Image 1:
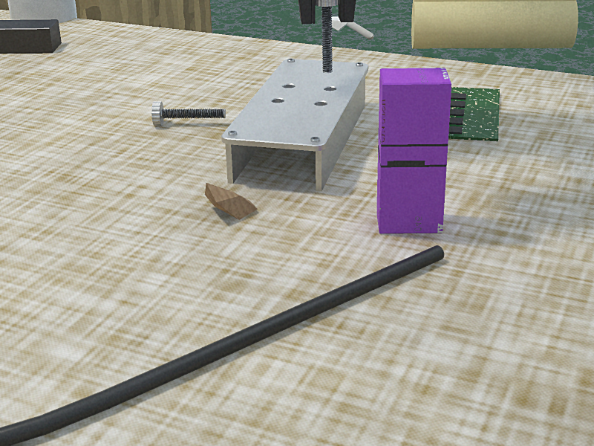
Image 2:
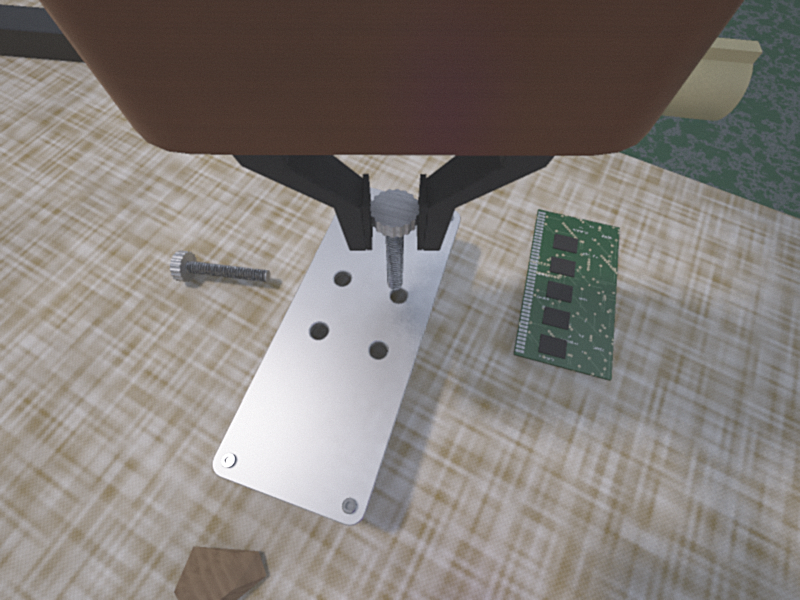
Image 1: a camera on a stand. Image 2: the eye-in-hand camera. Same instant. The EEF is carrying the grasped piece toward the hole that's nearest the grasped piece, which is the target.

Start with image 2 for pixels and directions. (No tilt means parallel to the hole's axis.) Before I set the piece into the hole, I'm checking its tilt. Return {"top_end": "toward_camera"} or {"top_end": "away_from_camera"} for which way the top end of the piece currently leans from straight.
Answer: {"top_end": "away_from_camera"}
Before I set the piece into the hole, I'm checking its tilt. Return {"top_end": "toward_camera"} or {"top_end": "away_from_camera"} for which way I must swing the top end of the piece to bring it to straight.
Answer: {"top_end": "toward_camera"}
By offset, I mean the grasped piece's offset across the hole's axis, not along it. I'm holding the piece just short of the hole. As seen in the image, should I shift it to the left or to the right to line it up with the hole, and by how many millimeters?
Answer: To the right, 1.5 mm
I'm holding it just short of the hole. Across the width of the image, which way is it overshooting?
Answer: To the left.
